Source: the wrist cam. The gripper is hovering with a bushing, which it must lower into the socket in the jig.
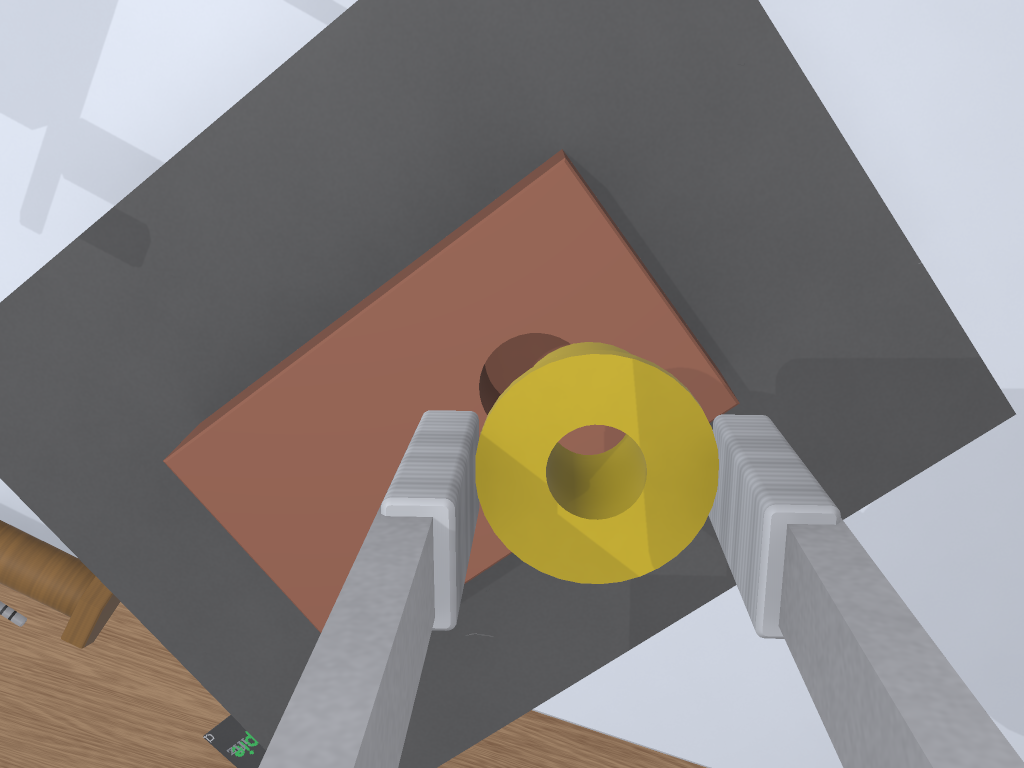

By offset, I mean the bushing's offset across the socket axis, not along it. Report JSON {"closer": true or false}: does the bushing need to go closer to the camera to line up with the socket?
{"closer": false}
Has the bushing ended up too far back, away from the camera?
No
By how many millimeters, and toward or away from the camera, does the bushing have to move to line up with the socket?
9.4 mm away from the camera.
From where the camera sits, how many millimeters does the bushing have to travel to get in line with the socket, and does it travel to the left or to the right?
7.5 mm, to the left
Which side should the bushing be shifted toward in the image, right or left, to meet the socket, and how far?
Left, 7.5 mm
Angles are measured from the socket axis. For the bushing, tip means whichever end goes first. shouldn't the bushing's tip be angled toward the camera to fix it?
yes
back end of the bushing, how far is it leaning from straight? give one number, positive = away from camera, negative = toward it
-3°
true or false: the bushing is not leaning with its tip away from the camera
false
